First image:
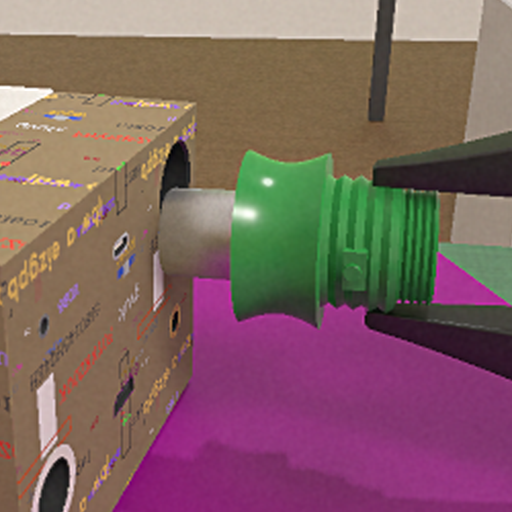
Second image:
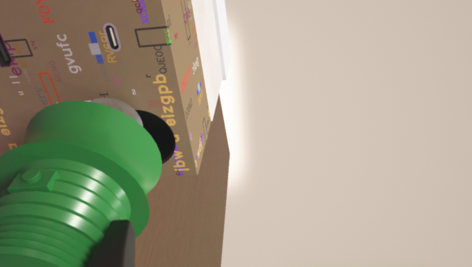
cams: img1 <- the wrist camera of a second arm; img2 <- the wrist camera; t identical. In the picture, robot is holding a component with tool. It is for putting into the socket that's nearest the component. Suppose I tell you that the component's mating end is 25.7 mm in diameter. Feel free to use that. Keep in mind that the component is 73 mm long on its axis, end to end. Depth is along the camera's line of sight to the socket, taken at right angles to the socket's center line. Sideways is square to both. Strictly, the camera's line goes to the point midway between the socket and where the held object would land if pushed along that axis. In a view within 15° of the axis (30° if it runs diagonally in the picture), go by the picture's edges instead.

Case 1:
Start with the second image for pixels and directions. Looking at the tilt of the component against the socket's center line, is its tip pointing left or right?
left
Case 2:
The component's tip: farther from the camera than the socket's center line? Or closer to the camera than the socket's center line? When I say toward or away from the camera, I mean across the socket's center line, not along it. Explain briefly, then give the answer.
The second image: tip at [112, 122], socket at [141, 139]
The first image: tip at [168, 231], socket at [175, 189]
Let g be the gap along the axis, d the offset away from the second image's camera, and s the offset to the right in the second image
s ≈ -13.7 mm
In the second image it looks -1.1 mm out along the axis: 0.61 g + 0.79 d + 0.06 s = -1.1
In the first image it looks -0.5 mm out along the axis: 0.96 g + 0.28 d + 0.09 s = -0.5
Solving: g = 1.1 mm, d = -1.2 mm
So: closer
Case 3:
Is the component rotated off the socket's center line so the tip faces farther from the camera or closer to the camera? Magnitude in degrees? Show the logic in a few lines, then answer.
Tip at [112, 122]
50 mm back along its center line: [64, 216]
If it were straight, that would be at [53, 208]
The difference has a component of 3.6 px farther from the camera
At about 2.21 px/mm, that's 3.6 / 2.21 = 1.6 mm
Its tail end leans asin(1.6 / 50) = 2° that way, so its tip points closer to the camera
So: 2° closer
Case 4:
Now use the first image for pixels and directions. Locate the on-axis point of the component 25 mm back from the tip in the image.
[254, 236]
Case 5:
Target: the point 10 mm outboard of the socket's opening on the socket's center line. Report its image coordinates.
[208, 192]
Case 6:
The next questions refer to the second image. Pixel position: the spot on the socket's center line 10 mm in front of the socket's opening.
[134, 153]
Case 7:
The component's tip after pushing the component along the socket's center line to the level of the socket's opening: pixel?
[113, 121]
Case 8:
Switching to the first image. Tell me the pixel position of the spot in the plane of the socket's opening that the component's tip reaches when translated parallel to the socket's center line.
[164, 231]
